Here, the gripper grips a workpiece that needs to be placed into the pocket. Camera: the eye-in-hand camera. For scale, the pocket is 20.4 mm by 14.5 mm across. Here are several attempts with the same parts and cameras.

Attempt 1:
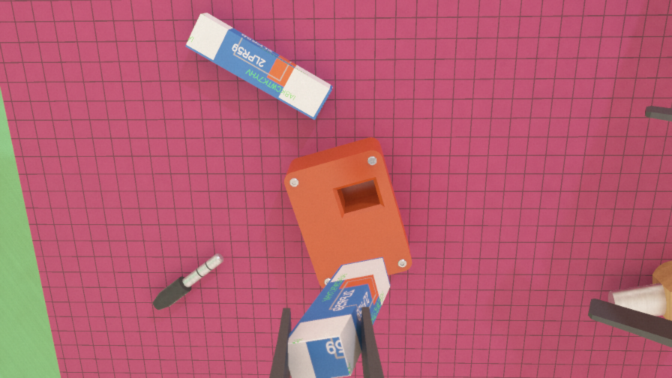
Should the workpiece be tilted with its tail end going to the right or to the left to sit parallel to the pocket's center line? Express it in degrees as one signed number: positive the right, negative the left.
12

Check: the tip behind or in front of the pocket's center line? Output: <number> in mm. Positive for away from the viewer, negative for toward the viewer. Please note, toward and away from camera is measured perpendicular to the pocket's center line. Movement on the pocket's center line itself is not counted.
9.2

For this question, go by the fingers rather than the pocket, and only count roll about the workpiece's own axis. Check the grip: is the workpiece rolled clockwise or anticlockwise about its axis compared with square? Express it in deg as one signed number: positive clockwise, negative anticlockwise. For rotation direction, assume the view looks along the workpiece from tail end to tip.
-15

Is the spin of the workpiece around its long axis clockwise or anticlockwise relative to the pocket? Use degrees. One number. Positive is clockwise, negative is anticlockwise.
0

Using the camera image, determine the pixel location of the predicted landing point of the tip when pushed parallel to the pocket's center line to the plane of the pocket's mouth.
x=363, y=214

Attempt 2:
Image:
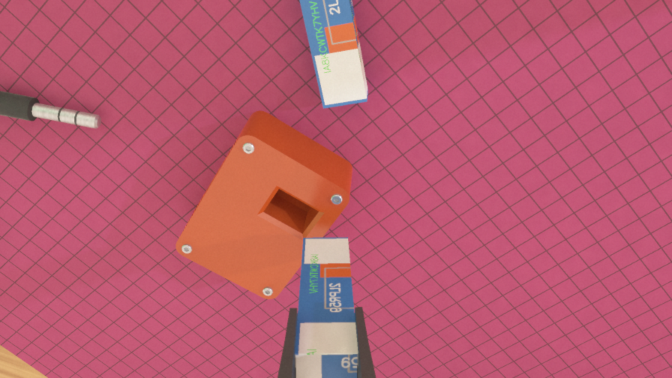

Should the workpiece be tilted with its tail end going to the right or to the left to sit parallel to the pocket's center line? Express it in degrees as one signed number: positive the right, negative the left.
-4

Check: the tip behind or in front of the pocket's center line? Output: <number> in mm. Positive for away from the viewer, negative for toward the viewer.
5.9

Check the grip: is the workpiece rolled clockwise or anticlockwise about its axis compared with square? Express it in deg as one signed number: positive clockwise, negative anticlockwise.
0

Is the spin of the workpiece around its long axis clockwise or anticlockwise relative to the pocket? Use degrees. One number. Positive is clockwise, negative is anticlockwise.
-32

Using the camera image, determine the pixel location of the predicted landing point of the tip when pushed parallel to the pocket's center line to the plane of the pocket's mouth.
x=328, y=233
